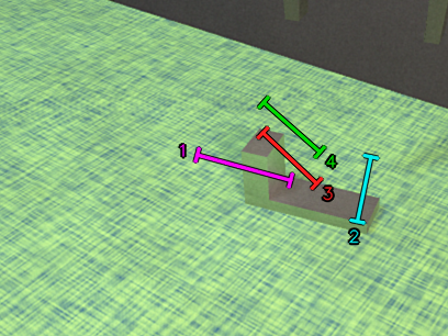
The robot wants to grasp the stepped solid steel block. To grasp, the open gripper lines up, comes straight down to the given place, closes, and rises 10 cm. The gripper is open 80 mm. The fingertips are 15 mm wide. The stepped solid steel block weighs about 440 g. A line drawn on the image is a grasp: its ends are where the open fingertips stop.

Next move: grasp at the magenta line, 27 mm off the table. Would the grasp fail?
No
